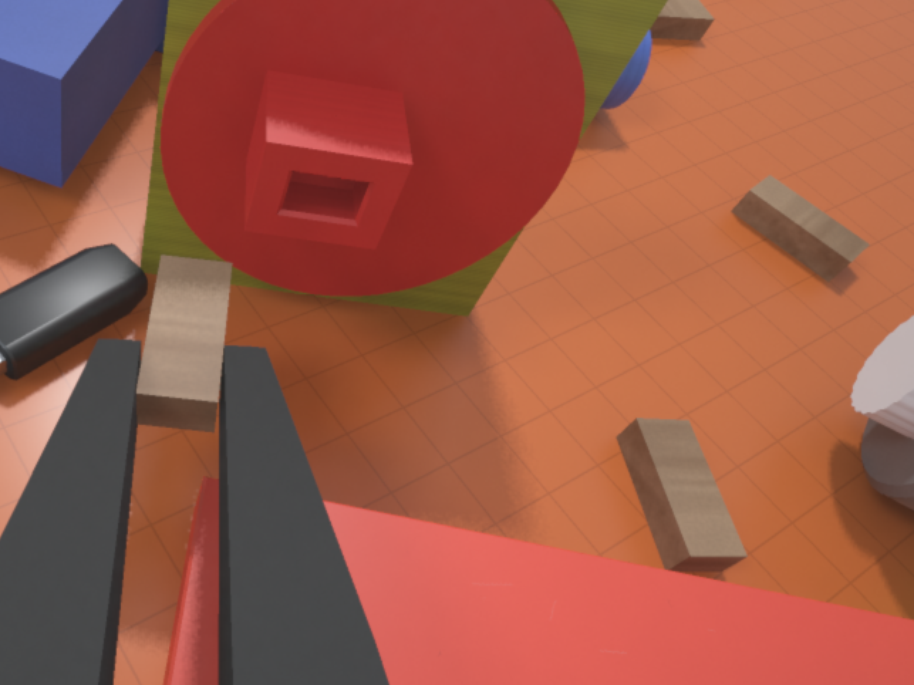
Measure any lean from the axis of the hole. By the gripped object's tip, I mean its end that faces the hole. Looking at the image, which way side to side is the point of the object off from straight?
Right
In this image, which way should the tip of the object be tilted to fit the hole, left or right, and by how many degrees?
Left, 2 degrees
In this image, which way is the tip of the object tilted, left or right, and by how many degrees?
Right, 2 degrees
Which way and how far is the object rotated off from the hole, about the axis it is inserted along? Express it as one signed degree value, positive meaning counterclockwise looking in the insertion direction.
+5°
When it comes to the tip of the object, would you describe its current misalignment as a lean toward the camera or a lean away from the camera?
Away
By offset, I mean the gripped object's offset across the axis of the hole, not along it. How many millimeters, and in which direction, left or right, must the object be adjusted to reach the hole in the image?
23.5 mm, right
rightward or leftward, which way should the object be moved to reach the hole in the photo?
rightward
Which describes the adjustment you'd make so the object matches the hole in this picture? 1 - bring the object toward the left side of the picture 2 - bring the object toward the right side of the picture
2
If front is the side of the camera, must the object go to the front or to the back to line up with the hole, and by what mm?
To the front, 15.1 mm.
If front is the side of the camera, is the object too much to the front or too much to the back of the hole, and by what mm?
Too much to the back, 15.1 mm.
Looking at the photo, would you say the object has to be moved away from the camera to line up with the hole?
No
